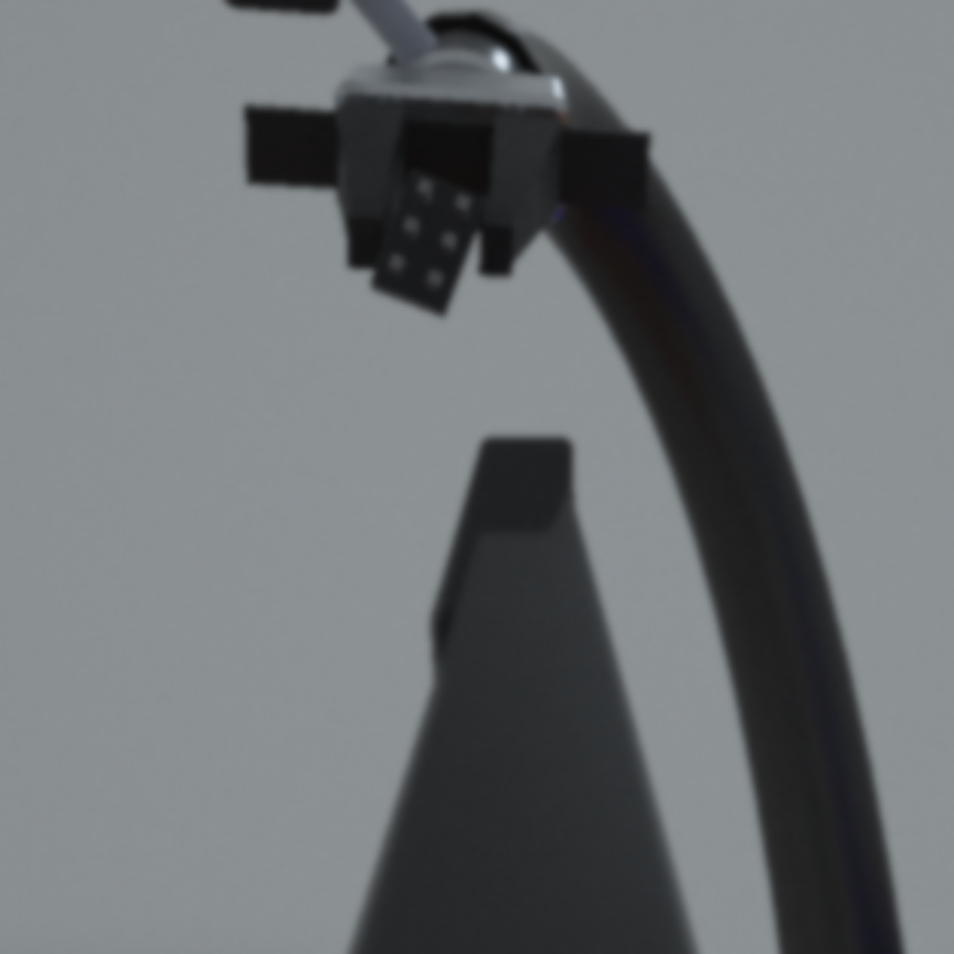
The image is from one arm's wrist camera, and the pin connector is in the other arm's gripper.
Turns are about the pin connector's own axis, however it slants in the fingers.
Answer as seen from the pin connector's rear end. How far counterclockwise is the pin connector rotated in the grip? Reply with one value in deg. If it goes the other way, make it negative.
+18
